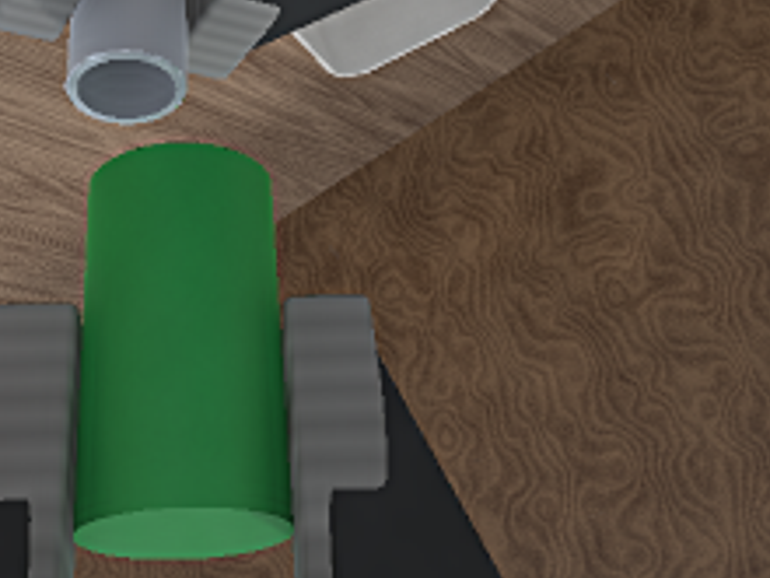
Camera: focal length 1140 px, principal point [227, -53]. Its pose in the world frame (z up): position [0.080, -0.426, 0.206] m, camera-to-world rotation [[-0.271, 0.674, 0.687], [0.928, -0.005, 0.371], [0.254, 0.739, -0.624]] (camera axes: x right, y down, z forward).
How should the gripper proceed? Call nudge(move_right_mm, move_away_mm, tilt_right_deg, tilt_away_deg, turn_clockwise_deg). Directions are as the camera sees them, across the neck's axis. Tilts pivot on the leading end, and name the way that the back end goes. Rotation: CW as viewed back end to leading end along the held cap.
nudge(-5.6, -2.7, 0, -5, 0)
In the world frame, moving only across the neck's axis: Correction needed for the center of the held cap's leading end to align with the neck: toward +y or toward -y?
-y
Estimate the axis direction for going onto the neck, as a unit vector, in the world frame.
[0.00, 0.23, -0.97]
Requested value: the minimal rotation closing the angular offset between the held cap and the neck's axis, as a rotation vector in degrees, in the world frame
[1, -4, -1]
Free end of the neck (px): [126, 89]
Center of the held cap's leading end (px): [180, 185]
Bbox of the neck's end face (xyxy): [65, 51, 186, 125]
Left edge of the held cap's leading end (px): [88, 186]
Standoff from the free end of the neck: 9.7 mm
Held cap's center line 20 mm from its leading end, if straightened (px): [181, 385]
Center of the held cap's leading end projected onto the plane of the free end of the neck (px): [179, 105]
